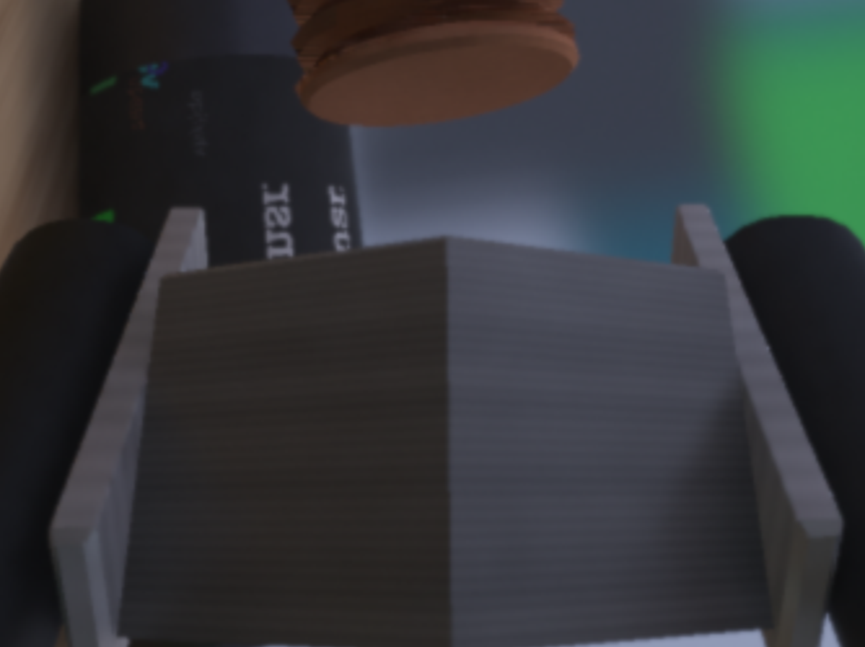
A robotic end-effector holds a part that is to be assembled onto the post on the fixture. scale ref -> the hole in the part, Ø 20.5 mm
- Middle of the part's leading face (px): (441, 299)
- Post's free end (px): (441, 89)
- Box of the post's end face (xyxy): [308, 45, 572, 126]
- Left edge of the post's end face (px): (310, 109)
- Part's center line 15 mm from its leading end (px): (443, 574)
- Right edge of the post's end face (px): (571, 69)
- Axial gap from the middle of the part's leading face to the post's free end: 13.2 mm
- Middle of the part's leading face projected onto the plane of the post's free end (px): (413, 100)
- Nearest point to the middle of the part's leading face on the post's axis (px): (472, 292)
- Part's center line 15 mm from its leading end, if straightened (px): (479, 568)
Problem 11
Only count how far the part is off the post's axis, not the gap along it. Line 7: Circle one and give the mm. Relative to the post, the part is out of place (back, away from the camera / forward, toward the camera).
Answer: Back, away from the camera, 1.8 mm
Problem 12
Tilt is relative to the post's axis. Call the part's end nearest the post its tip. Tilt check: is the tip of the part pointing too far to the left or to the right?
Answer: right
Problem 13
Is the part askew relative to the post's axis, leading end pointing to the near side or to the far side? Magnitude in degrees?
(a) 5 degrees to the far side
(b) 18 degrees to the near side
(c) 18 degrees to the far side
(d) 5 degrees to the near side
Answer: a
